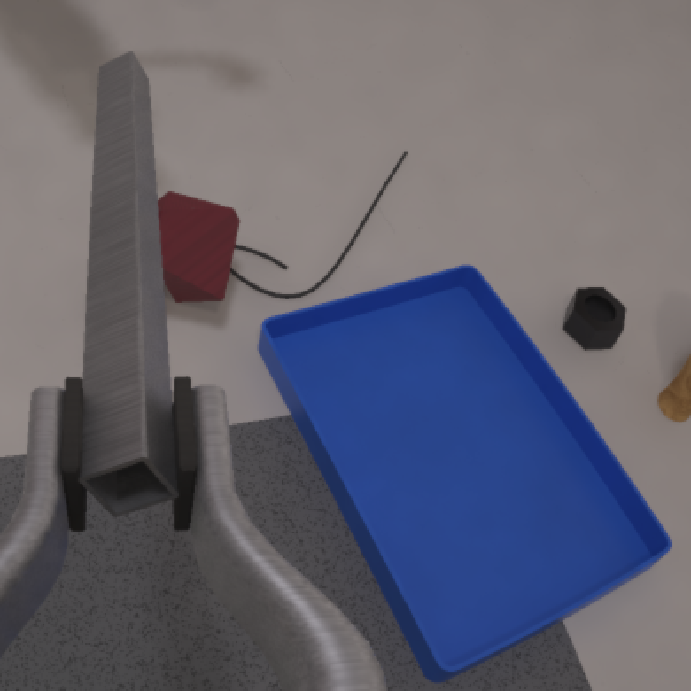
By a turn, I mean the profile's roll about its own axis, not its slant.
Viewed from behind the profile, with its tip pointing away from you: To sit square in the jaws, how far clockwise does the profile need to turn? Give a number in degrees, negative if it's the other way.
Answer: 28
